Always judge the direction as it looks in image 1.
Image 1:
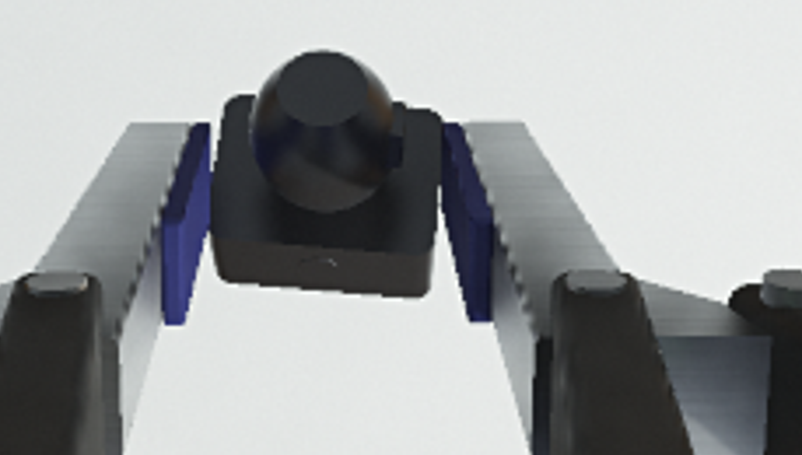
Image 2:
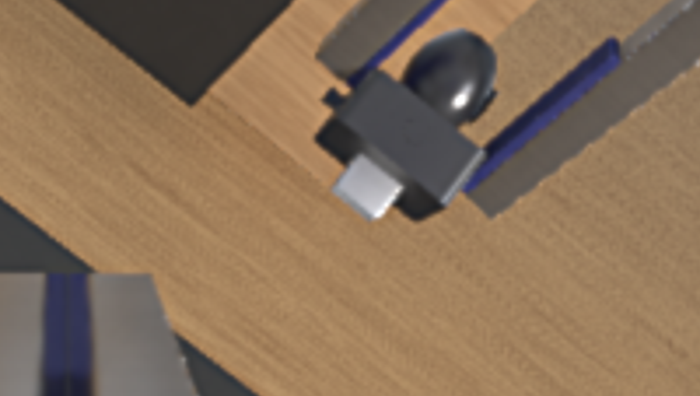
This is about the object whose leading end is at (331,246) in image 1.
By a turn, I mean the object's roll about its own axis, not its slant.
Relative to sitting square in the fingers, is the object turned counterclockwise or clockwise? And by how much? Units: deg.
Clockwise, 6°
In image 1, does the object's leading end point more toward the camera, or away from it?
Away
